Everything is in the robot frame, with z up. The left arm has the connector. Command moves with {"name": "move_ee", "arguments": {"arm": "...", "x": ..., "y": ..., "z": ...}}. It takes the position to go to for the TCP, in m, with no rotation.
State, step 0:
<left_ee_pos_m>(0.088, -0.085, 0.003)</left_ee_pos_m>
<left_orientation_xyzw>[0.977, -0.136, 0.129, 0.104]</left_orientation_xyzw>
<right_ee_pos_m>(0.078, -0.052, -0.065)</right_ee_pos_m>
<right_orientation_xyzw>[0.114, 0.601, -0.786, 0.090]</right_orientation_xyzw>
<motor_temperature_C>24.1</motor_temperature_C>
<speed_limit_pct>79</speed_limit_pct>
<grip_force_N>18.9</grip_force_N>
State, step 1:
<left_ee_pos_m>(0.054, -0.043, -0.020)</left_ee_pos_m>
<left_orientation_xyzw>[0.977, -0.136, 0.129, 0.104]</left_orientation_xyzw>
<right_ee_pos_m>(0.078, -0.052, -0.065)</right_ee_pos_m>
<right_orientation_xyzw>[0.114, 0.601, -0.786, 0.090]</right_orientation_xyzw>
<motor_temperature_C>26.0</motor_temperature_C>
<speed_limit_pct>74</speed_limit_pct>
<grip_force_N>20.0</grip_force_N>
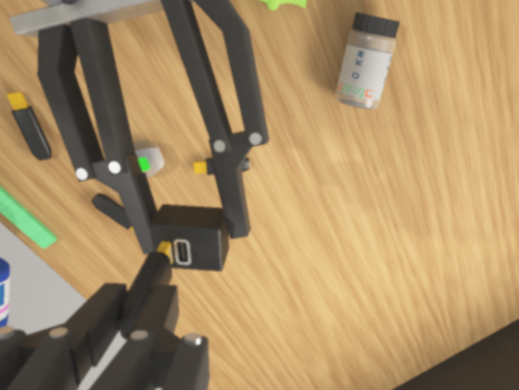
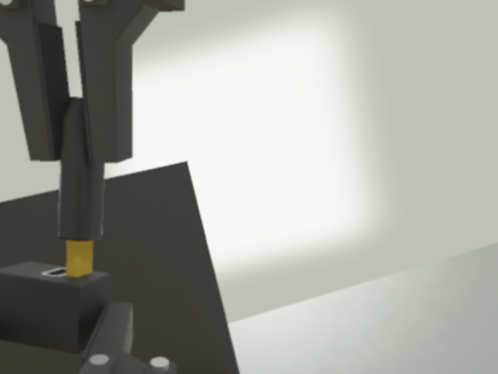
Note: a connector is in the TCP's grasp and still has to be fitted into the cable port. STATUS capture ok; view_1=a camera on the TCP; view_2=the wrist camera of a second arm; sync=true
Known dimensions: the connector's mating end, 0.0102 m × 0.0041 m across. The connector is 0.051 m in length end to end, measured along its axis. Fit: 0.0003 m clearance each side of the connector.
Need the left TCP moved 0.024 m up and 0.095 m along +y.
{"name": "move_ee", "arguments": {"arm": "left", "x": 0.054, "y": 0.052, "z": 0.004}}
